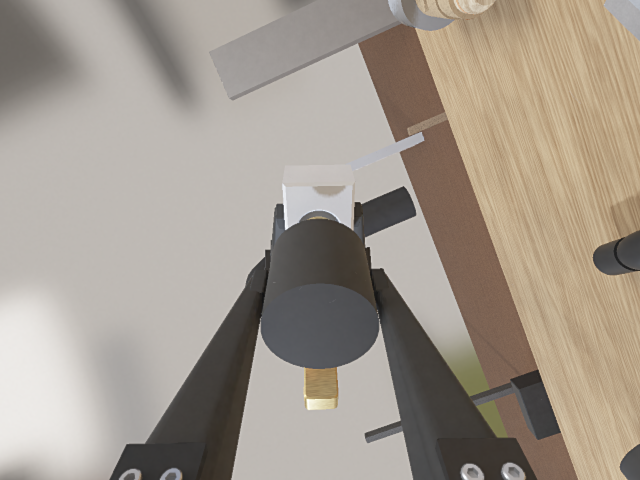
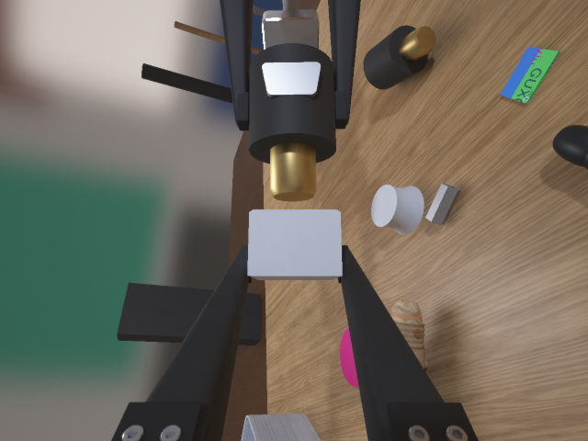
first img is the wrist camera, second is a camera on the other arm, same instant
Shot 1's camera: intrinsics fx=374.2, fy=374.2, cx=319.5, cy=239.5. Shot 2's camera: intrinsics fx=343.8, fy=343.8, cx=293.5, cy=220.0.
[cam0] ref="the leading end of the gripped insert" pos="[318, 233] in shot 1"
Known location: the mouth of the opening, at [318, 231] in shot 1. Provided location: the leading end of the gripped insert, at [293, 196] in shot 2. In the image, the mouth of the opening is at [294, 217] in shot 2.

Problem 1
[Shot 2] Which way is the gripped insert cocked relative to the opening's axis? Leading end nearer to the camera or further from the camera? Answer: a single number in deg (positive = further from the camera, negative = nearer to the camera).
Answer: +2
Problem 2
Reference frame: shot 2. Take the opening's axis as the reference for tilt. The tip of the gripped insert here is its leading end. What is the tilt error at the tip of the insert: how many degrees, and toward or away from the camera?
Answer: 2° away from the camera
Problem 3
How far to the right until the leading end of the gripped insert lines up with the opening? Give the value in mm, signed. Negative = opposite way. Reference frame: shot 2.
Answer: +0.3
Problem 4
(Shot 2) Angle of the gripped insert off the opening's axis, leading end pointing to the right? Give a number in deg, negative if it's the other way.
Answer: +1
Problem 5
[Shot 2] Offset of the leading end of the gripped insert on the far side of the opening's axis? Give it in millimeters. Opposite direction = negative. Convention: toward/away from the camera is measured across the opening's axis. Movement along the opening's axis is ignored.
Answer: +5.5
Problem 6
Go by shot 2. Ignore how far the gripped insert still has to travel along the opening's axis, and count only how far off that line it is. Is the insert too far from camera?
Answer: Yes
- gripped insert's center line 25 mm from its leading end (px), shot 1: [319, 260]
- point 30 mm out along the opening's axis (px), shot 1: [320, 261]
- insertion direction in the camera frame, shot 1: [-0.03, -0.51, 0.86]
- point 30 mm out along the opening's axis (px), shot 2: [294, 158]
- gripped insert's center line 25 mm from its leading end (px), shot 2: [292, 149]
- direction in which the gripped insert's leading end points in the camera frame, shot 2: [0.02, 0.98, -0.18]
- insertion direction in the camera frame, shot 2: [0.00, 0.98, -0.21]
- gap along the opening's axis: 11.9 mm
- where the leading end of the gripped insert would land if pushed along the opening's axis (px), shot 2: [293, 220]
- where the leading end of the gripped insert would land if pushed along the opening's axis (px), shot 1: [318, 222]
